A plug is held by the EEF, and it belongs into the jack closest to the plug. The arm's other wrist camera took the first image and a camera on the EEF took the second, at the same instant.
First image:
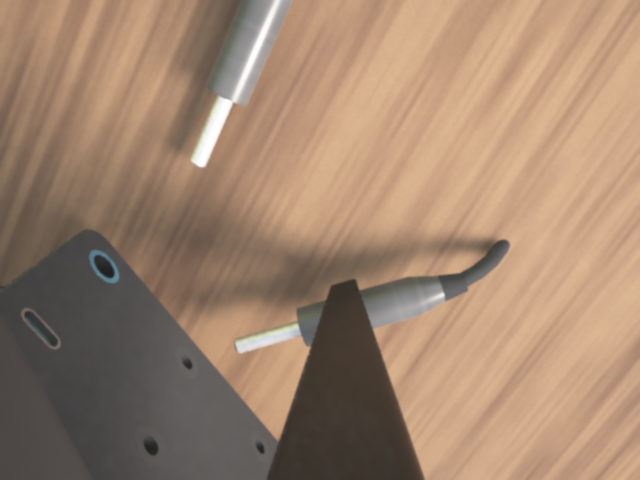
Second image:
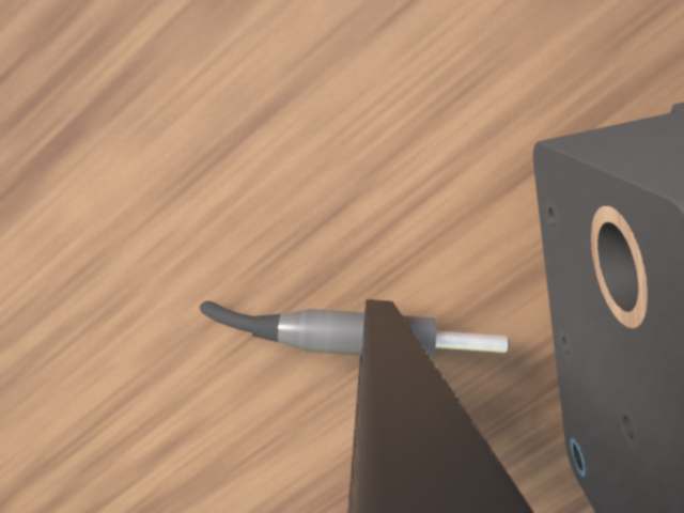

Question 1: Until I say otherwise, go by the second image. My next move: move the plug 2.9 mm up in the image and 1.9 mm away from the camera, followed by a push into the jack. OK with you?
No. That move goes the wrong way. Tilt the plug's tail end 14 deg down in the image and 9 deg away from the camera, pivoting on its tip. Move the plug 2.9 mm down in the image and 1.9 mm away from the camera. Then push it straight in.
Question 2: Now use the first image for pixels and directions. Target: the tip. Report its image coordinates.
[236, 346]
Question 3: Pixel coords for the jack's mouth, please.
[186, 362]
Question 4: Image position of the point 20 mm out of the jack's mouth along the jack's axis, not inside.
[248, 323]
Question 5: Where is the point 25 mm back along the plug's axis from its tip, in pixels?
[329, 320]
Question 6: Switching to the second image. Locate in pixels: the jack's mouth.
[565, 345]
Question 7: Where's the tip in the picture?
[507, 344]
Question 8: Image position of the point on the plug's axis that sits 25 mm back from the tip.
[402, 336]
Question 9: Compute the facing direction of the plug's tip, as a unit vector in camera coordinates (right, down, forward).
[1.00, 0.07, 0.03]
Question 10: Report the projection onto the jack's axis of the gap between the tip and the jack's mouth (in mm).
13.5
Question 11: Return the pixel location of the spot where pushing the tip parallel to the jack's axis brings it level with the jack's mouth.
[564, 333]
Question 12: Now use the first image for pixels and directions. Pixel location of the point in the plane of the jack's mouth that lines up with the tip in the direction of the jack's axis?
[194, 371]
